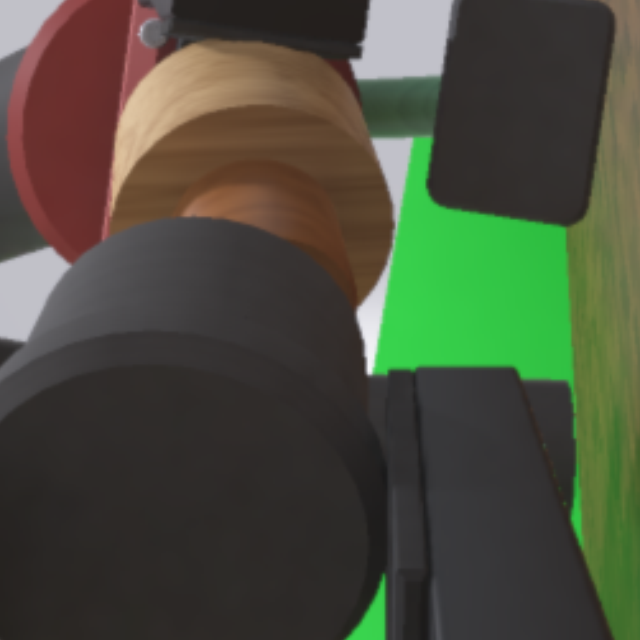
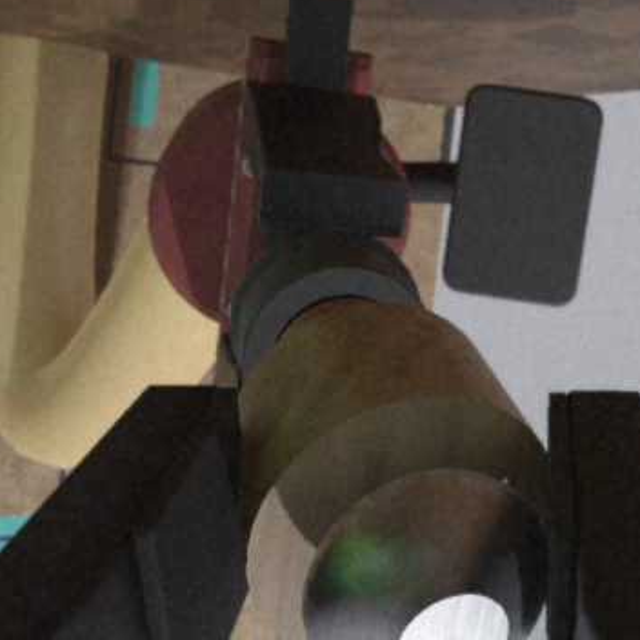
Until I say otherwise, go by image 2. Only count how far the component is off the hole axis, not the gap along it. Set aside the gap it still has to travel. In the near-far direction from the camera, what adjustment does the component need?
Move it farther from the camera.
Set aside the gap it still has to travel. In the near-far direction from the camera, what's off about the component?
It's too near the camera.
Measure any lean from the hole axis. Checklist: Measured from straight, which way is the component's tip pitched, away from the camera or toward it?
The tip is pitched 10° toward the camera.
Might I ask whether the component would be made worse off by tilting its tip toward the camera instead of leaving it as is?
Yes
